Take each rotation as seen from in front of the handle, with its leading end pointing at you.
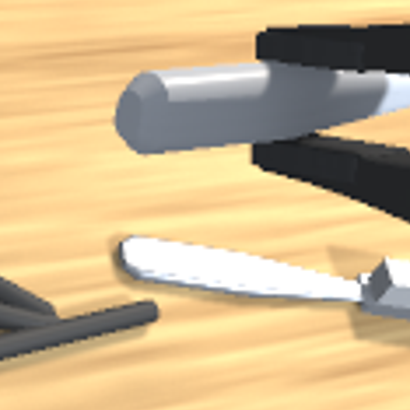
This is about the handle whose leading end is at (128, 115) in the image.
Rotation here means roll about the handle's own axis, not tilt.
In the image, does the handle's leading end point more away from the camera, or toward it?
toward
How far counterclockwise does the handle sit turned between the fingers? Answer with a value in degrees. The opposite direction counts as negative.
-14
